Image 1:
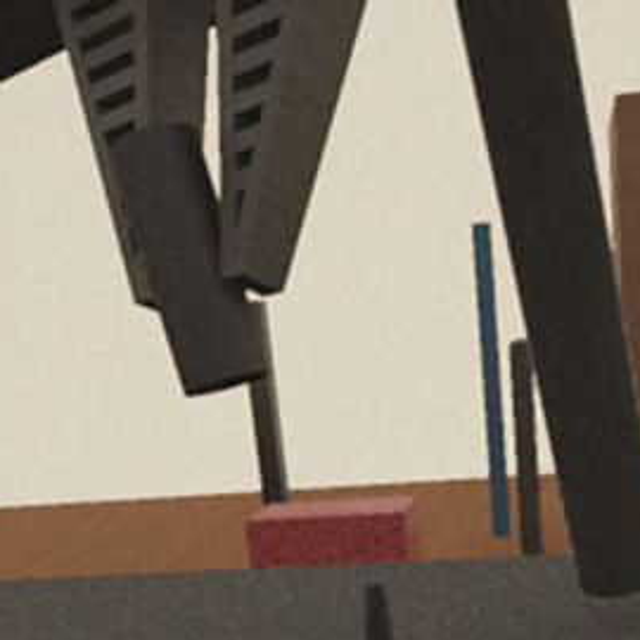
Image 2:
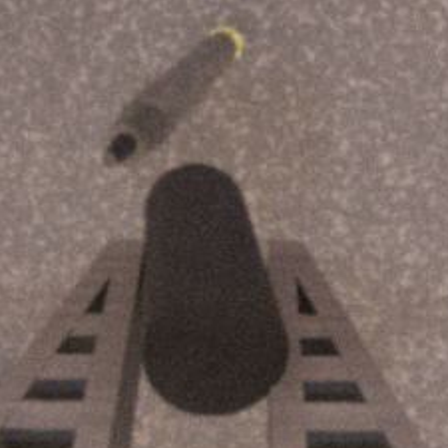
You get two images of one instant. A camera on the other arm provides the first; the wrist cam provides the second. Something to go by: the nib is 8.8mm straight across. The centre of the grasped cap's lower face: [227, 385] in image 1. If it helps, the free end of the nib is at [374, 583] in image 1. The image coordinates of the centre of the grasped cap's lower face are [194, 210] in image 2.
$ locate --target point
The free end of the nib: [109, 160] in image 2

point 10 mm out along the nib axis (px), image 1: [367, 515]
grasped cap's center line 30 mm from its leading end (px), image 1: [164, 178]
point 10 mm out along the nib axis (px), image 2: [90, 178]
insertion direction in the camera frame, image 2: [0.12, -0.32, 0.94]
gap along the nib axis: 29.2 mm
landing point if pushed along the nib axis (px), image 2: [227, 148]
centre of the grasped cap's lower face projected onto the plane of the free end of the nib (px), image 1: [253, 579]

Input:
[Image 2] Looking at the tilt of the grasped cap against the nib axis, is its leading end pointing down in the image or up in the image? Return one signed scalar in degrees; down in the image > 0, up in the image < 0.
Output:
-1

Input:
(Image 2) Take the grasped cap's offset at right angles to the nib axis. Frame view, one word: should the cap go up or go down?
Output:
down

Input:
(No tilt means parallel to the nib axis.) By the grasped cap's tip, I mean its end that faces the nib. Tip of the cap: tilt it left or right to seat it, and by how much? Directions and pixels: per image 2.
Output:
Right by 14°

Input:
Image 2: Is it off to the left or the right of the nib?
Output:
right

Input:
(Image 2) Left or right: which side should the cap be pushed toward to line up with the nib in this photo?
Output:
left

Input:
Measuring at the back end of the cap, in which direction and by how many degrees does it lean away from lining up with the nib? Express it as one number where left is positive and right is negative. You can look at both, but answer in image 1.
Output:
+10°

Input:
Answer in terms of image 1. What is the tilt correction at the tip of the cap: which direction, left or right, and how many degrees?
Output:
Left, 10°
